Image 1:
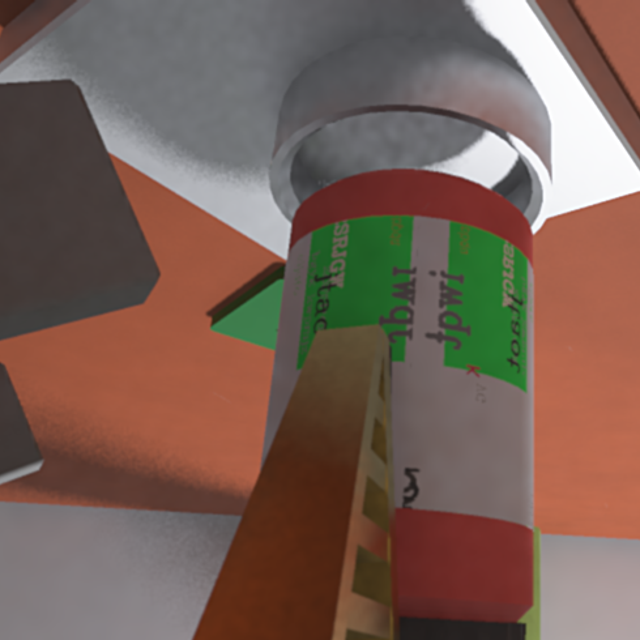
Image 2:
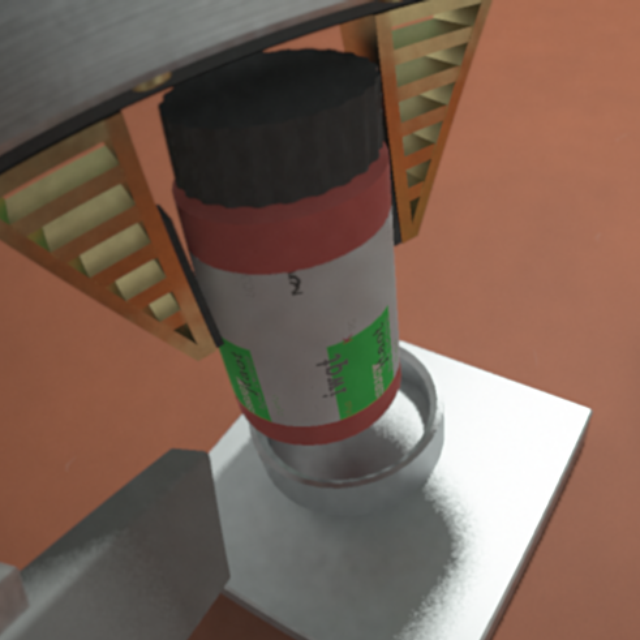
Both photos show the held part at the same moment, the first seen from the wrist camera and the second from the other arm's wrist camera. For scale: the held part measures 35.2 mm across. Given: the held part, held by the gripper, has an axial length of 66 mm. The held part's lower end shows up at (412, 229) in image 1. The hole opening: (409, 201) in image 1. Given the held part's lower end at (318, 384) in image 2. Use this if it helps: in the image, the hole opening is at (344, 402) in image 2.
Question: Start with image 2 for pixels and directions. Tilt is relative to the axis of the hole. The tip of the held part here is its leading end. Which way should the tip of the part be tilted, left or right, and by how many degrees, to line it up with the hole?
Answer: Right, 2 degrees
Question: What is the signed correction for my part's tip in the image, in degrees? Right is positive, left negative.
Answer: 2°
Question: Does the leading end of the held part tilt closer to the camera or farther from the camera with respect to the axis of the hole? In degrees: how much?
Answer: closer, 1 degree
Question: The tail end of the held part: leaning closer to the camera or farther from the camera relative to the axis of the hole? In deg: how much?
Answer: farther, 1 degree
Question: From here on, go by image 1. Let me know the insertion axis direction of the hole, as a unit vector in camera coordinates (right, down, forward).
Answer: [0.07, -0.93, 0.37]
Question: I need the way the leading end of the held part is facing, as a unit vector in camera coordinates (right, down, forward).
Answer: [0.06, -0.94, 0.33]
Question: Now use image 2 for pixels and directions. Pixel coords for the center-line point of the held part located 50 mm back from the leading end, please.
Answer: (280, 172)
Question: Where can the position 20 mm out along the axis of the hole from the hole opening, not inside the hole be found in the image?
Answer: (329, 339)
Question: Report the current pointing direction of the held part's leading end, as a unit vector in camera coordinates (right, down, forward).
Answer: [-0.04, 0.71, 0.71]
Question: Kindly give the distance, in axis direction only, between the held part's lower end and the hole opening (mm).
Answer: 8 mm
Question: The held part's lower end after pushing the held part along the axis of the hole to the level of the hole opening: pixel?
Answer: (325, 406)
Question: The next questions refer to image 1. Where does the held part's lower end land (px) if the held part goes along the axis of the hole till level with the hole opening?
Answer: (415, 185)
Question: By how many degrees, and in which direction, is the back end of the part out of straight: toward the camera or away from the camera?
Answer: 2°, away from the camera
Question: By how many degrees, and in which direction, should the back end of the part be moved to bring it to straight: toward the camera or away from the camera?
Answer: 2°, toward the camera
